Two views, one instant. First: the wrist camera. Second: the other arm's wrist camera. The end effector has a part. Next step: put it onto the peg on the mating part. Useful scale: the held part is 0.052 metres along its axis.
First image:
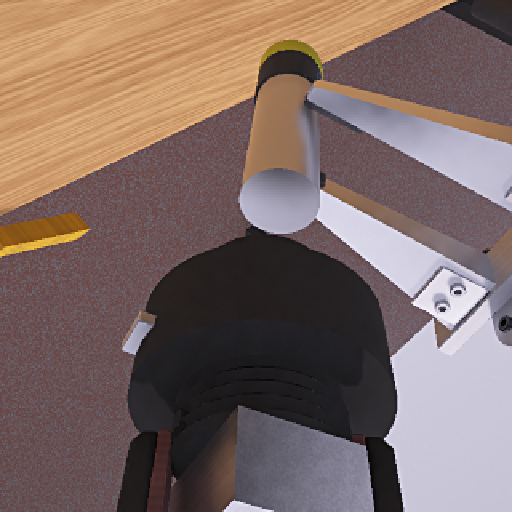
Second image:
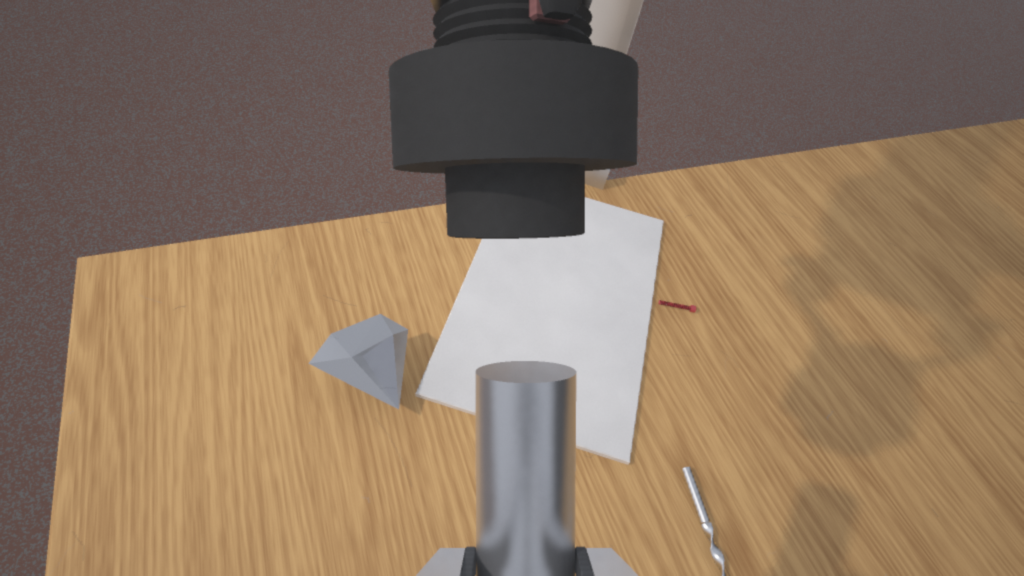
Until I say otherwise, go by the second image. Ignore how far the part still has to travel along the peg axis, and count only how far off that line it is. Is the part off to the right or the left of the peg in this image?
The left
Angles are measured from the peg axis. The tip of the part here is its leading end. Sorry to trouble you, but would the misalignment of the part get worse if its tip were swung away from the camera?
Yes
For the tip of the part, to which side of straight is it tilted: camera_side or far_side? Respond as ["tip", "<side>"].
["tip", "far_side"]
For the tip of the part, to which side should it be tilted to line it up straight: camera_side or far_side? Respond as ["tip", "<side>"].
["tip", "camera_side"]
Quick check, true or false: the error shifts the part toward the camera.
False
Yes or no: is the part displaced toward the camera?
No
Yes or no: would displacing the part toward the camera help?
Yes
